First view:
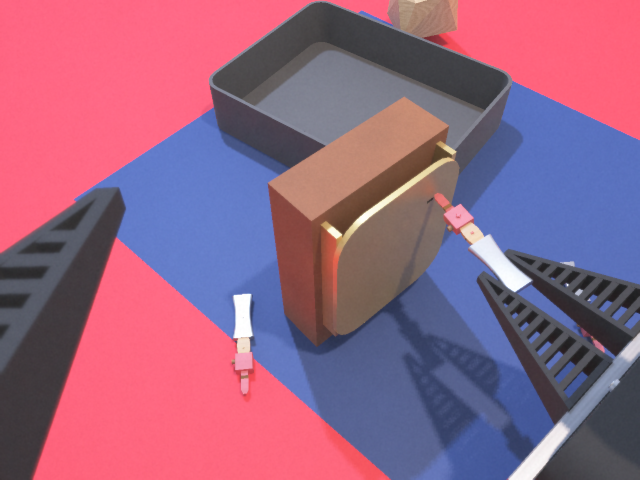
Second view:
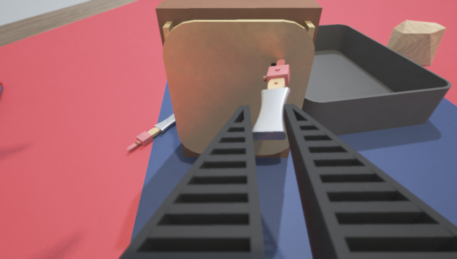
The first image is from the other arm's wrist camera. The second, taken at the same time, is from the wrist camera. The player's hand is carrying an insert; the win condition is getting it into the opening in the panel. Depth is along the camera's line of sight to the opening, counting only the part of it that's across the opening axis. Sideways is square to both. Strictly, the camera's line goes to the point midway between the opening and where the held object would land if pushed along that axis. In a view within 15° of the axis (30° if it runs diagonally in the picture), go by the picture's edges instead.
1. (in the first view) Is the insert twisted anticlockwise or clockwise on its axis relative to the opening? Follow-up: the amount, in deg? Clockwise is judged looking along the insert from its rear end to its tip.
Hard to tell from this view: probably between 8° anticlockwise and 43° anticlockwise. A closer look or another angle would help.
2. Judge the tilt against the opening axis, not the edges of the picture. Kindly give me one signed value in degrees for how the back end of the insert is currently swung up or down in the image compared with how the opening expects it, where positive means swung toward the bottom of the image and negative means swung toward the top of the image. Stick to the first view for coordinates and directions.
+10°
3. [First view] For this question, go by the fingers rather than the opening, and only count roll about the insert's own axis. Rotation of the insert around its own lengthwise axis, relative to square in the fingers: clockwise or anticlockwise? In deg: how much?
Can't tell exactly from this view: probably between 4° anticlockwise and 39° anticlockwise. A closer look or another angle would help.
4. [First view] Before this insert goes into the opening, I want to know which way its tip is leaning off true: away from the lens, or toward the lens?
Away from the lens
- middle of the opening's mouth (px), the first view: x=430, y=200
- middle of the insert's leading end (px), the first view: x=435, y=194
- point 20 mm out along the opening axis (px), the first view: x=463, y=224
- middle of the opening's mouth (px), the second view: x=275, y=64
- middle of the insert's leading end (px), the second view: x=281, y=60
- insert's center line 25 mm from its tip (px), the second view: x=277, y=83
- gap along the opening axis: 0.1 cm
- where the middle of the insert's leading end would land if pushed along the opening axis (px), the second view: x=281, y=59
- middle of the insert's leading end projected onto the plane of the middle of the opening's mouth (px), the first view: x=434, y=193
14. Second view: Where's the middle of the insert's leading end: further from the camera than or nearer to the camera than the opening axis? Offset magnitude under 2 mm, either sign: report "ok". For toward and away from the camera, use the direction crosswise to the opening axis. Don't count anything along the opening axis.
ok
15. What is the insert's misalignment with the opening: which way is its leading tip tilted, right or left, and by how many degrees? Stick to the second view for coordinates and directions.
Right, 12 degrees
